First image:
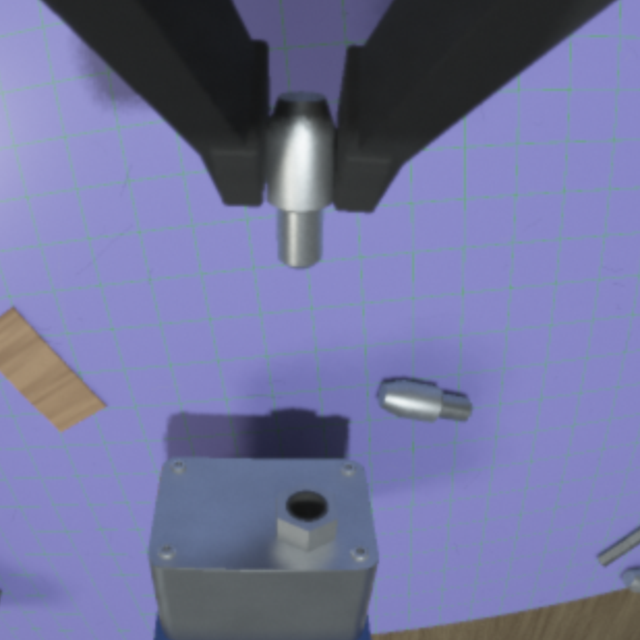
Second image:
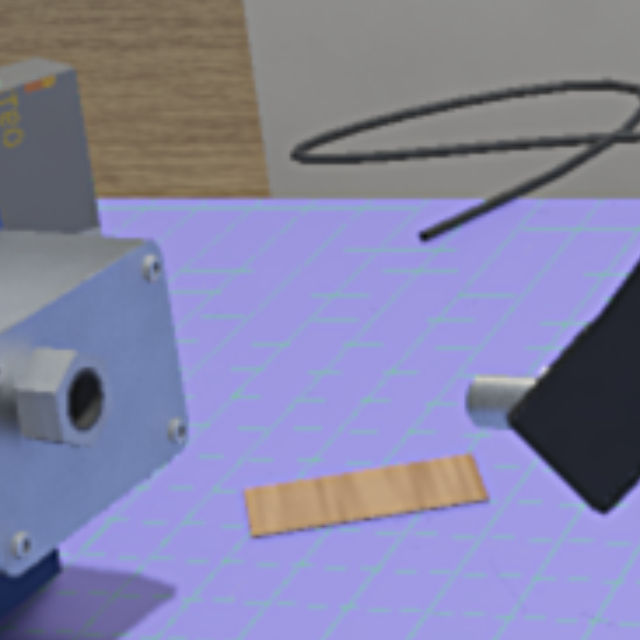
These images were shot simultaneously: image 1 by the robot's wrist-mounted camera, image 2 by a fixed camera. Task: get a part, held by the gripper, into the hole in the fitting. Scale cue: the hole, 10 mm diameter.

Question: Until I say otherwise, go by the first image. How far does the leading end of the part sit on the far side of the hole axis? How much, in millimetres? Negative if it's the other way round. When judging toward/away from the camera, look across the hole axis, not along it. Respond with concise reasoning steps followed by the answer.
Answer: The first image: tip at (299, 261), hole at (307, 506)
The second image: tip at (473, 400), hole at (85, 399)
Let g be the gap along the axis, d the offset away from the first image's camera, and s the offset to the right in the first image
s ≈ -5.6 mm
In the first image it looks 48.3 mm out along the axis: 0.68 g + 0.74 d + 0.02 s = 48.3
In the second image it looks -6.3 mm across the axis (down is positive): 0.93 d + 0.36 s = -6.3
Solving: g = 76.2 mm, d = -4.6 mm
Answer: -4.6
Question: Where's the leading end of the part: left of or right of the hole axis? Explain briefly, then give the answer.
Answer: Tip at (299, 261), hole at (307, 506)
Gap along the axis ≈ 76.5 mm
Pushed straight in, it lands at (285, 516)
Its miss has a component of 20.6 px left
Scale that way ≈ 3.66 px/mm
Offset = 20.6 / 3.66 = 5.6 mm
Answer: Left
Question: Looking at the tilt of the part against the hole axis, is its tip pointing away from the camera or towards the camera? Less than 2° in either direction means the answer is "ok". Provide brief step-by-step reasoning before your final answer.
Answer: If it were straight, the part would be seen about 64° from end-on
It's seen about 63° from end-on
Its rear end leans 64 - 63 = 1° towards the camera, so its tip points away from the camera
Answer: ok
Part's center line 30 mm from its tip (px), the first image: (301, 118)
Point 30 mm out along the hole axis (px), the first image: (313, 424)
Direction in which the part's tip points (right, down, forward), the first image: [-0.02, 0.85, 0.52]
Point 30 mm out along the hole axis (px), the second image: (225, 413)
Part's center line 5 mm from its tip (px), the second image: (500, 402)
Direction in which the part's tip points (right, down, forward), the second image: [-0.88, -0.03, 0.47]
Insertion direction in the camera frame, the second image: [-0.87, -0.06, 0.49]
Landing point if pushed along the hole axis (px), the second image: (99, 366)
